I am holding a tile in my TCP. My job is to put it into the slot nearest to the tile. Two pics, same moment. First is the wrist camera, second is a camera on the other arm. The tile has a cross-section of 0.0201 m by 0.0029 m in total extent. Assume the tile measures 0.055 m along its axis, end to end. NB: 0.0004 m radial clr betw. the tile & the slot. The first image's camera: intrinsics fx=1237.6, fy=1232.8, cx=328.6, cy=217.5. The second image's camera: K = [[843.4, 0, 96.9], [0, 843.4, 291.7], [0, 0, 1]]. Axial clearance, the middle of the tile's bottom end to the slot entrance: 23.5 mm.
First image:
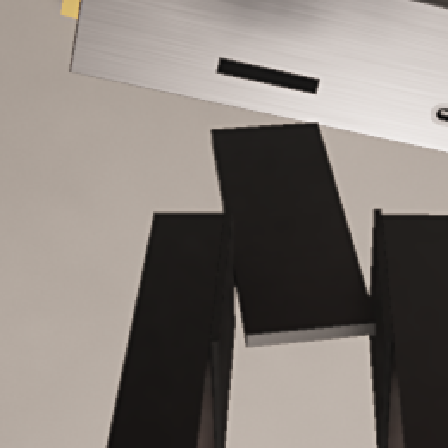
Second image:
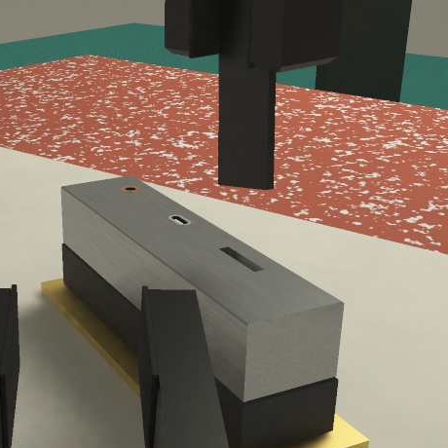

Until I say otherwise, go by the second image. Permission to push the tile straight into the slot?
No. Swing the tile's tail end 2 deg to the right and 11 deg toward the viewer, pivoting on its tip. Twist it 13 deg clockwise, as seen from its tail end. Then guide it straight in.
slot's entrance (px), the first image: [268, 76]
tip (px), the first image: [264, 131]
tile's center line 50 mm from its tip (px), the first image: [306, 312]
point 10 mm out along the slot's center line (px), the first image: [266, 98]
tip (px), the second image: [245, 187]
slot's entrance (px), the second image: [241, 258]
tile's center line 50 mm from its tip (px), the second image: [247, 13]
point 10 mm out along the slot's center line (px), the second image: [242, 229]
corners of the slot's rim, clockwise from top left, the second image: [218, 248], [228, 246], [264, 269], [254, 271]
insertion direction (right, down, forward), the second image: [0.03, 0.91, 0.42]
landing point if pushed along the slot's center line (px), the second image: [241, 258]
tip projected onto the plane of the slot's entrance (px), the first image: [268, 76]
